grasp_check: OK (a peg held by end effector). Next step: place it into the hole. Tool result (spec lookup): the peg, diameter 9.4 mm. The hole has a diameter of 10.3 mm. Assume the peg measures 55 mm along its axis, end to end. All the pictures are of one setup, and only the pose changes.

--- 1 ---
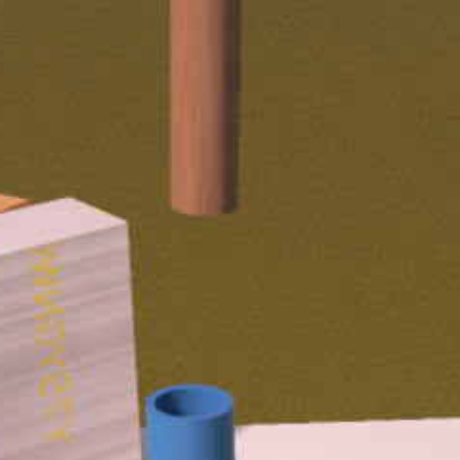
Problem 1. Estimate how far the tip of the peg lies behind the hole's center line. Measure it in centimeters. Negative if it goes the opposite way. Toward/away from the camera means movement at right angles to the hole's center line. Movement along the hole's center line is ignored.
0.64
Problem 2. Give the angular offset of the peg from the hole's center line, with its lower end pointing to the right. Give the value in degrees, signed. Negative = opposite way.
-3
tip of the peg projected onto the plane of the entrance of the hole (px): (210, 384)
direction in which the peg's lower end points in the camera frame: [-0.07, 0.88, 0.48]
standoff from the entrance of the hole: 2.74 cm

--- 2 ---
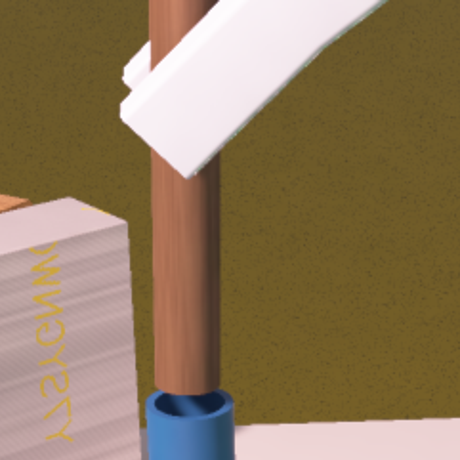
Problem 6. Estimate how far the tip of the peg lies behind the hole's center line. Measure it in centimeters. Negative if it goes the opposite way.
0.01
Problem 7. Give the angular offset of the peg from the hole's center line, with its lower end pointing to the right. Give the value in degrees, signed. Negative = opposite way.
-2
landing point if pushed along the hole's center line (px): (188, 401)
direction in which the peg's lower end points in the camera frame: [-0.05, 0.88, 0.46]
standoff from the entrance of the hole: 0.30 cm

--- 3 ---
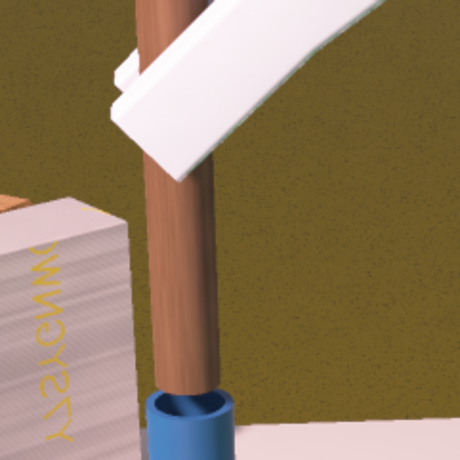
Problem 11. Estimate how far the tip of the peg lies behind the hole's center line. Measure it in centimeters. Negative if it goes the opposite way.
0.03
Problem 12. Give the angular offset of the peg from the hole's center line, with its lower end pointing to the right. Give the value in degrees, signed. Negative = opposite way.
0
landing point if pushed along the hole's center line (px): (188, 401)
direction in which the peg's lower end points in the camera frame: [-0.03, 0.87, 0.50]
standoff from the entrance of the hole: 0.31 cm

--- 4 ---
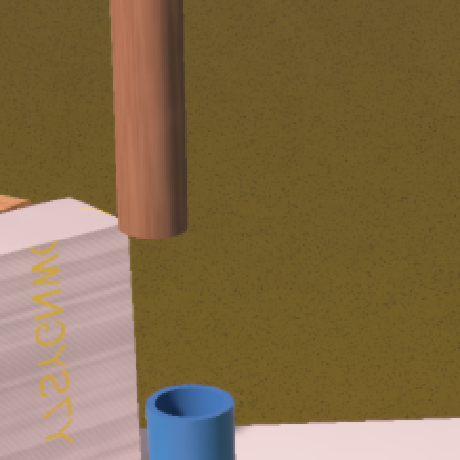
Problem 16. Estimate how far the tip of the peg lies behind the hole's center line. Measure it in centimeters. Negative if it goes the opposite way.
-0.25
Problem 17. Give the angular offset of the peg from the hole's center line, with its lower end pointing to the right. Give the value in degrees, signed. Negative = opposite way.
-1
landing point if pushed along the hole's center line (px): (162, 410)
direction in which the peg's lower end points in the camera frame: [-0.05, 0.87, 0.49]
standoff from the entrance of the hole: 2.74 cm

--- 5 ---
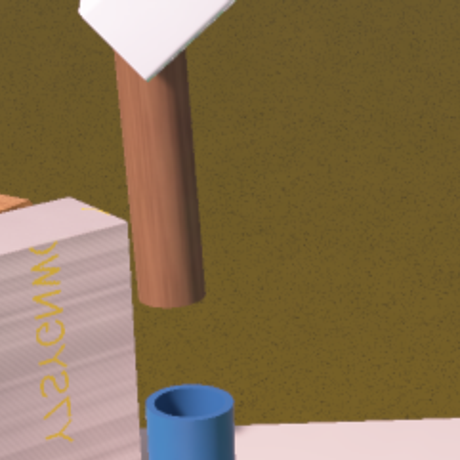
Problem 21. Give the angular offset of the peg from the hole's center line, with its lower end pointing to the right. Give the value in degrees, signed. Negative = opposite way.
2
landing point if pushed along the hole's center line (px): (177, 402)
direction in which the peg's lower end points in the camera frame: [0.02, 0.88, 0.48]
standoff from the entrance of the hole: 1.64 cm
